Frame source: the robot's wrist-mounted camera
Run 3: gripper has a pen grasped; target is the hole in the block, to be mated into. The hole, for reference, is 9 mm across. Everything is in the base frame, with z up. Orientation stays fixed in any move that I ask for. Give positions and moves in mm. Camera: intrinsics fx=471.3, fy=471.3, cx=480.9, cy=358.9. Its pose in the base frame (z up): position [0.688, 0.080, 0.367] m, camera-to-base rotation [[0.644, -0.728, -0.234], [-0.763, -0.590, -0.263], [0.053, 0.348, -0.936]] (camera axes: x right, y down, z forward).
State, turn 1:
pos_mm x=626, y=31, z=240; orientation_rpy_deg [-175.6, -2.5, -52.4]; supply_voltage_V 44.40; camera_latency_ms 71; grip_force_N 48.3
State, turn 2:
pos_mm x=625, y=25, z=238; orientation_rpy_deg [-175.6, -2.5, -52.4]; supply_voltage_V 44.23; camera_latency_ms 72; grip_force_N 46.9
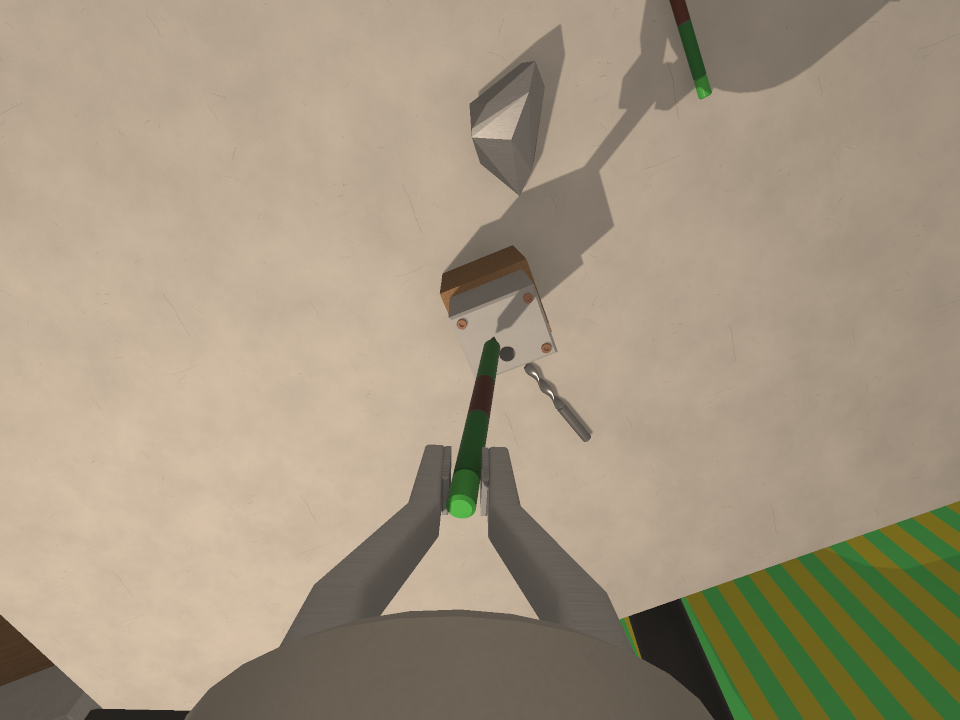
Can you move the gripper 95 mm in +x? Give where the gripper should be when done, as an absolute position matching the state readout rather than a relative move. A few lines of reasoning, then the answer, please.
Now at x=625, y=25, z=238
Move by x=95, y=0, z=0
x: 625 + 95 = 720
y: 25 + 0 = 25
z: 238 + 0 = 238
Final answer: x=720, y=25, z=238

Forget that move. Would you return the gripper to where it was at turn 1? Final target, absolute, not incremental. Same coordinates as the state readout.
x=626, y=31, z=240

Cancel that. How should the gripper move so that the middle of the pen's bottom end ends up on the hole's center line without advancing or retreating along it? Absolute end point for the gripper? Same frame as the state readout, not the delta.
x=622, y=12, z=238
